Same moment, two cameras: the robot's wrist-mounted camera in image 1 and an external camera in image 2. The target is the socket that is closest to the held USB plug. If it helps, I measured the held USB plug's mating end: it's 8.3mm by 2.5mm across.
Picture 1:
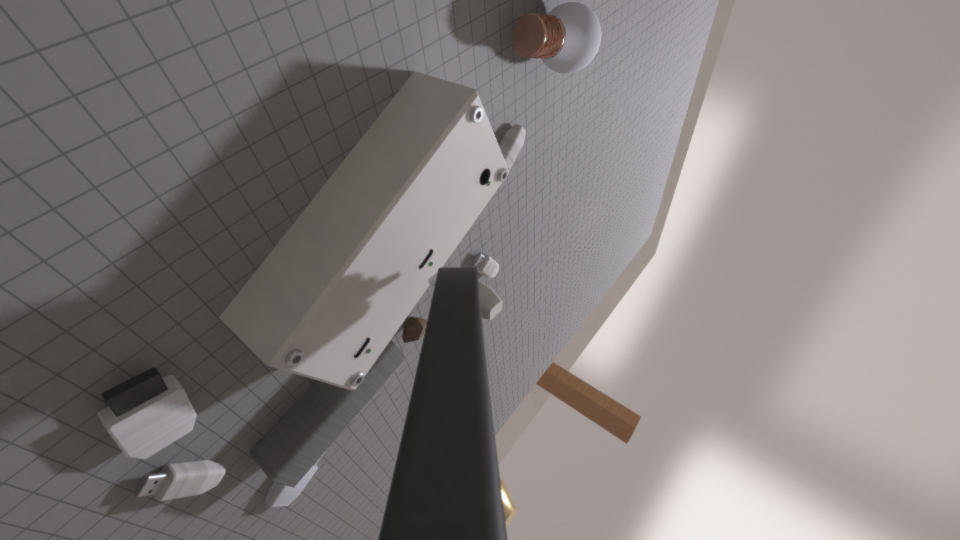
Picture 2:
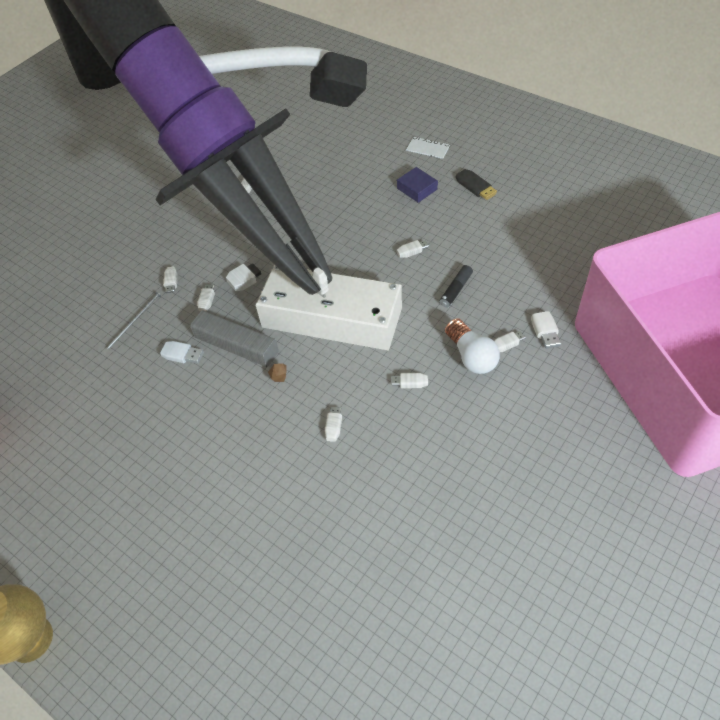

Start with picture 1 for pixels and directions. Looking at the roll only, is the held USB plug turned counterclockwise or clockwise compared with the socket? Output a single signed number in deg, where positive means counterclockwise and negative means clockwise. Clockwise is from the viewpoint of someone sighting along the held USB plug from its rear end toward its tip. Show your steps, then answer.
Across its tip, its midline runs from [427, 281] to [442, 270]
Matched to the socket, that would run from [429, 284] to [441, 266]
So it's rolled about 29° clockwise
Answer: -29
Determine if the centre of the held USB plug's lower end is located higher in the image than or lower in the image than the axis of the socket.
Lower
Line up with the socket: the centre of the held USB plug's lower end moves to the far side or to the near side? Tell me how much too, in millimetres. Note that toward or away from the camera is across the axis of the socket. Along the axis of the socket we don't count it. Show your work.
Picture 1: tip at [435, 275], socket at [425, 259]
Picture 2: tip at [321, 295], socket at [327, 302]
Let g be the gap along the axis, d the offset away from picture 1's camera, and s the offset downward in picture 1
s ≈ 3.6 mm
In picture 1 it looks 6.2 mm out along the axis: 0.82 g + 0.57 d - 0.01 s = 6.2
In picture 2 it looks 6.7 mm out along the axis: 0.65 g - 0.73 d + 0.2 s = 6.7
Solving: g = 8.2 mm, d = -0.9 mm
Answer: 0.9 mm to the far side
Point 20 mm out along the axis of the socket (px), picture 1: [465, 281]
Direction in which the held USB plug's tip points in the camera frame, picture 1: [-0.78, -0.42, 0.47]
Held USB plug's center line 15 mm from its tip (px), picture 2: [320, 282]
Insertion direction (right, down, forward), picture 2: [0.06, 0.58, 0.81]
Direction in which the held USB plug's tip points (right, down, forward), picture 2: [0.05, 0.58, 0.82]
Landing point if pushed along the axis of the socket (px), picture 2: [323, 301]
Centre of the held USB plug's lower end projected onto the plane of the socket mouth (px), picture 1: [419, 266]
